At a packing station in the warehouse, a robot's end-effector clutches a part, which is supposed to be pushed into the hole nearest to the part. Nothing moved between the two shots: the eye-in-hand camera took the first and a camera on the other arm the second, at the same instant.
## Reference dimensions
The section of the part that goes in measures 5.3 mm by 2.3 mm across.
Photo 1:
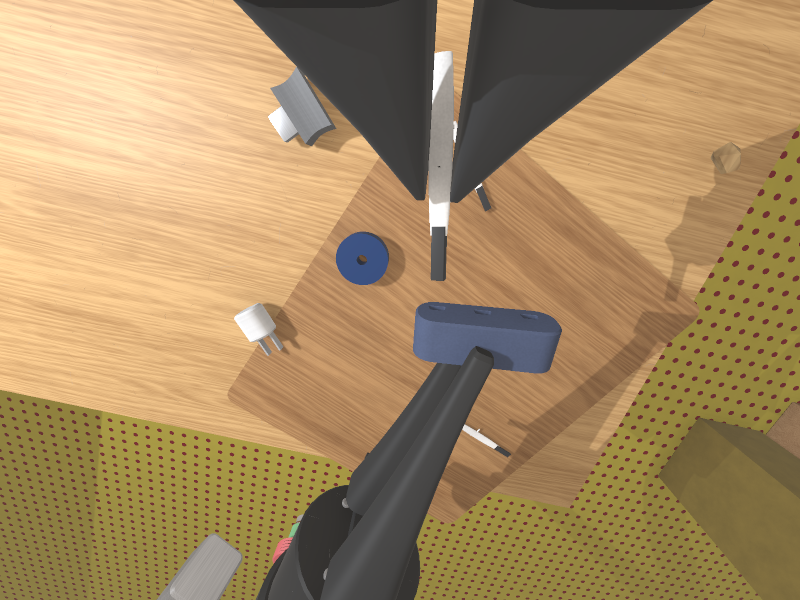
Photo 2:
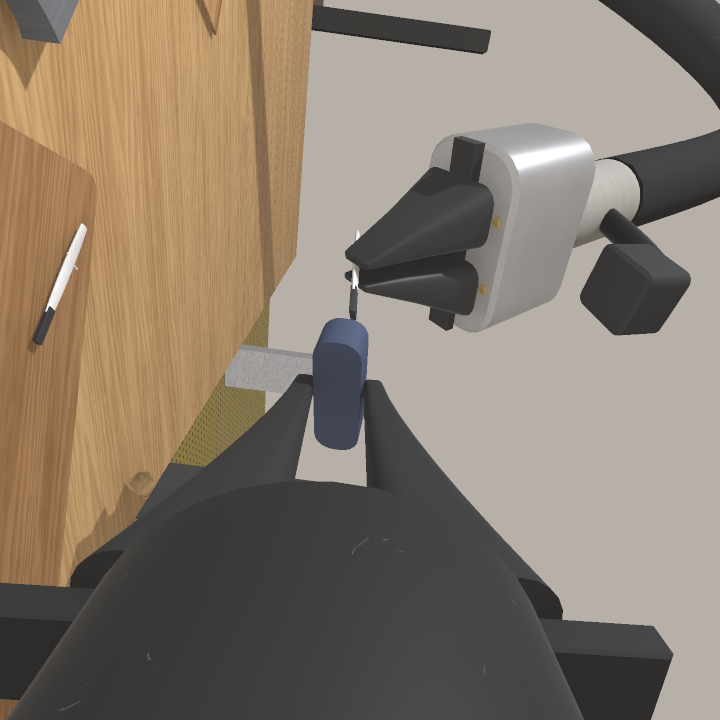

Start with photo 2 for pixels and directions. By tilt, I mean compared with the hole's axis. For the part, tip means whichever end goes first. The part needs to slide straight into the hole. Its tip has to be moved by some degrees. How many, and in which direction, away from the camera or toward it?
2 degrees, toward the camera.
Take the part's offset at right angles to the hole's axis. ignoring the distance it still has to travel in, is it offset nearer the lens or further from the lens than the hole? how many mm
nearer the lens, 1.7 mm
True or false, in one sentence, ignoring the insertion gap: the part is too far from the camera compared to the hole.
False, it is not too far from the camera.
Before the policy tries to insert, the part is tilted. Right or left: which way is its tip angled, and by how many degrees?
Right, 9 degrees
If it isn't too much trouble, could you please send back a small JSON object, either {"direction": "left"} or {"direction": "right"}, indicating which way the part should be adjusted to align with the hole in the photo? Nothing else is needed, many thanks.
{"direction": "left"}
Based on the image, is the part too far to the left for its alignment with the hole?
No
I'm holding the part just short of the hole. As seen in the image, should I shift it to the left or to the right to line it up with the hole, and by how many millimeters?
To the left, 2.7 mm
